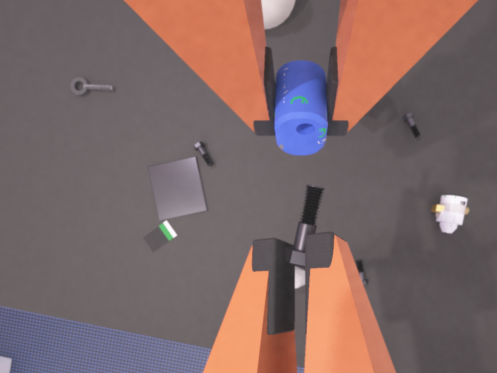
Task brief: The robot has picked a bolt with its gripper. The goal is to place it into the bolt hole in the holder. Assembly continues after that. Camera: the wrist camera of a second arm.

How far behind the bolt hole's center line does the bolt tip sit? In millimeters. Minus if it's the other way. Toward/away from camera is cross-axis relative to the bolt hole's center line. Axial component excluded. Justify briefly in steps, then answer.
Leading end at (315, 186), bolt hole at (305, 129)
Gap along the axis ≈ 23.3 mm
Pushed straight in, it lands at (314, 120)
Its miss has a component of 8.7 px toward the viewer
Scale that way ≈ 1.78 px/mm
Offset = 8.7 / 1.78 = 4.9 mm
So: -4.9
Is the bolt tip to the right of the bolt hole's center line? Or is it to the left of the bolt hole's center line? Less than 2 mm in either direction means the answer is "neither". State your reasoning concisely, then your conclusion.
Leading end at (315, 186), bolt hole at (305, 129)
Gap along the axis ≈ 23.3 mm
Pushed straight in, it lands at (314, 120)
Its miss has a component of 9.0 px to the right
Scale that way ≈ 2.98 px/mm
Offset = 9.0 / 2.98 = 3.0 mm
So: Right
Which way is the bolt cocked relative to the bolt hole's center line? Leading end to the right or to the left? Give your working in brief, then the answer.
Leading end at (315, 186)
20 mm back along its center line: (302, 249)
If it were straight, that would be at (316, 251)
The difference has a component of 14.5 px to the left
At about 3.32 px/mm, that's 14.5 / 3.32 = 4.4 mm
Its rear end leans asin(4.4 / 20) = 13° that way, so its leading end points to the right
So: Right
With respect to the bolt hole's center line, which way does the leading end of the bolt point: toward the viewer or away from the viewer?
Toward
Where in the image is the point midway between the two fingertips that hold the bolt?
(299, 240)
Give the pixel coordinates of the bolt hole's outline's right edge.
(315, 129)
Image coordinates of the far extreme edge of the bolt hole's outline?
(305, 134)
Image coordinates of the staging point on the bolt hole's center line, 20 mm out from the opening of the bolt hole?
(305, 183)
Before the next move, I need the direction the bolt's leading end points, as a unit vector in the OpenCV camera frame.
[0.21, -0.98, -0.07]
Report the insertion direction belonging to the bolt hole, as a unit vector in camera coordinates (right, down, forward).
[0.00, -0.97, 0.25]
